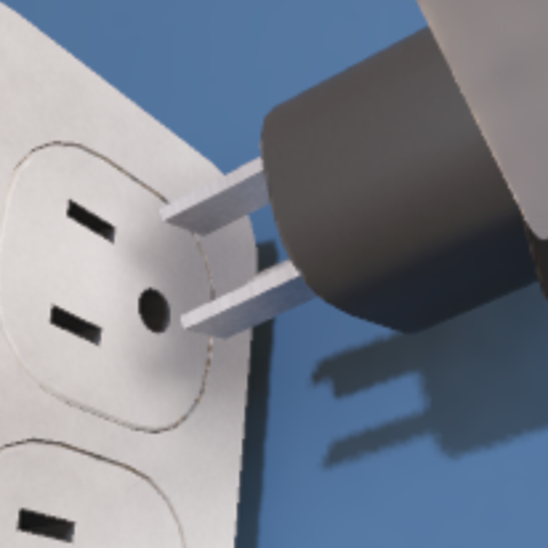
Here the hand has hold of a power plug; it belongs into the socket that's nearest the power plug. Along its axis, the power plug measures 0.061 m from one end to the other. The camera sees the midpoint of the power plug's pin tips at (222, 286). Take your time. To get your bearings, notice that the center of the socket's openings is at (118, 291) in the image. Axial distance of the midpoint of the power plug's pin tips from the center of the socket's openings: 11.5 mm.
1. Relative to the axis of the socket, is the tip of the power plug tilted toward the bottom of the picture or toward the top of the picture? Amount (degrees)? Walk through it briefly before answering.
Tip at (222, 286)
30 mm back along its center line: (445, 180)
If it were straight, that would be at (462, 234)
The difference has a component of 57.0 px toward the top of the picture
At about 9.62 px/mm, that's 57.0 / 9.62 = 5.9 mm
Its rear end leans asin(5.9 / 30) = 11° that way, so its tip points toward the bottom of the picture
Final answer: 11 degrees down

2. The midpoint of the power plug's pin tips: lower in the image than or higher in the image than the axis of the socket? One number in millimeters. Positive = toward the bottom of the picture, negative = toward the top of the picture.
1.9

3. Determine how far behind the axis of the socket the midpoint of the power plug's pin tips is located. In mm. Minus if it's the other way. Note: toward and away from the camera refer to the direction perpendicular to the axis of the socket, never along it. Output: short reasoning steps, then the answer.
Tip at (222, 286), socket at (118, 291)
Gap along the axis ≈ 11.5 mm
Pushed straight in, it lands at (139, 303)
Its miss has a component of 16.7 px away from the viewer
Scale that way ≈ 5.99 px/mm
Offset = 16.7 / 5.99 = 2.8 mm
Final answer: 2.8

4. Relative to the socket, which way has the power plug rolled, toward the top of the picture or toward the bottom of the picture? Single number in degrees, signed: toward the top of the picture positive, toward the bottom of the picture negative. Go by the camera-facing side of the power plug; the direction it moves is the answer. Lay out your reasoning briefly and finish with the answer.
Across its tip, its midline runs from (211, 230) to (234, 343)
Matched to the socket, that would run from (219, 234) to (226, 340)
So it's rolled about 10° toward the bottom of the picture
Final answer: -10
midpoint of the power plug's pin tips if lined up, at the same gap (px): (203, 272)
